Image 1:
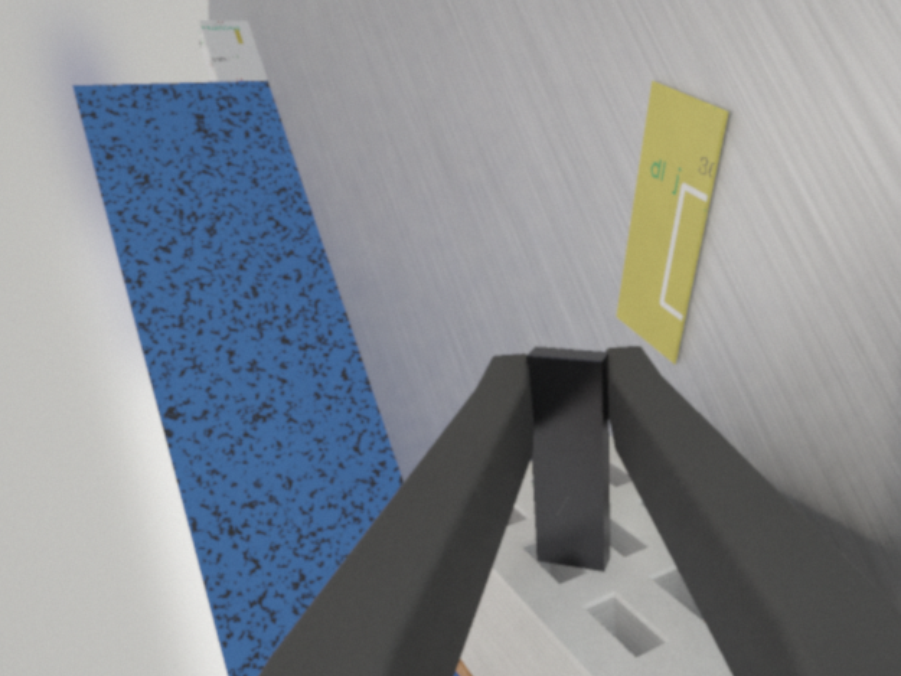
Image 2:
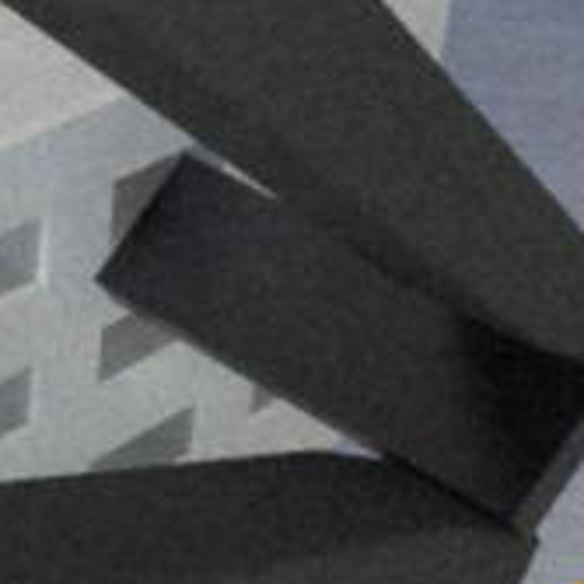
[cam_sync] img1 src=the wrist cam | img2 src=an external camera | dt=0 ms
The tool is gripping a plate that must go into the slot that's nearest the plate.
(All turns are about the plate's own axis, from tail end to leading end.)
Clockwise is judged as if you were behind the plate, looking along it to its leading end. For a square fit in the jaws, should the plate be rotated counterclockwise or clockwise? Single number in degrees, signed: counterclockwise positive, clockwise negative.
19

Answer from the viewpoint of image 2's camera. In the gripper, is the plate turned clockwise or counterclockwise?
Clockwise
